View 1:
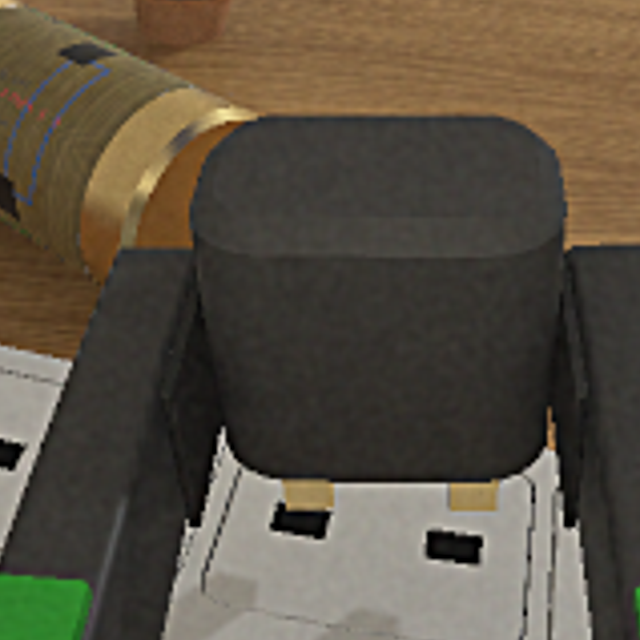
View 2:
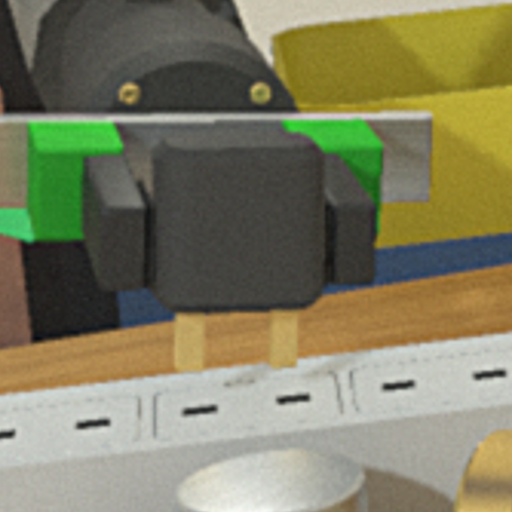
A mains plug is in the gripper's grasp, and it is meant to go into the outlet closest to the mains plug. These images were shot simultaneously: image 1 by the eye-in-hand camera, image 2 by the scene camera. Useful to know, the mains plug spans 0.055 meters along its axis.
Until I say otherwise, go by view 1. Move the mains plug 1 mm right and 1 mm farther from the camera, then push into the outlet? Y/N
No. That move goes the wrong way. Swing the mains plug's top 6.6° right and 2.7° farther from the camera, pivoting on its lower end. Turn it 6.5° clockwise, as seen from its top. Shift the mains plug 1 mm left and 1 mm farther from the camera. Then guide it straight in.
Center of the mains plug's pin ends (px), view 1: [391, 502]
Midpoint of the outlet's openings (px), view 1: [376, 534]
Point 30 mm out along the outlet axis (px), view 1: [396, 379]
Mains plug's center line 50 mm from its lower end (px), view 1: [379, 200]
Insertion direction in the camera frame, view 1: [-0.13, 0.87, 0.48]
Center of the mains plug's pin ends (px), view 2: [236, 368]
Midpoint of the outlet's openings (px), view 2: [246, 404]
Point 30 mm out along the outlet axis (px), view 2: [233, 283]
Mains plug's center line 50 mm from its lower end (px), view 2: [238, 160]
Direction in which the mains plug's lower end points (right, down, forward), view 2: [-0.03, 0.99, 0.13]
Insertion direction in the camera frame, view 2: [0.07, 0.98, 0.20]
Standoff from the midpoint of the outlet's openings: 9 mm
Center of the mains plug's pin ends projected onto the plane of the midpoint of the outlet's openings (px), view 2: [240, 403]
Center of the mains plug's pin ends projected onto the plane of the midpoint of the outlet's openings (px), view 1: [386, 542]
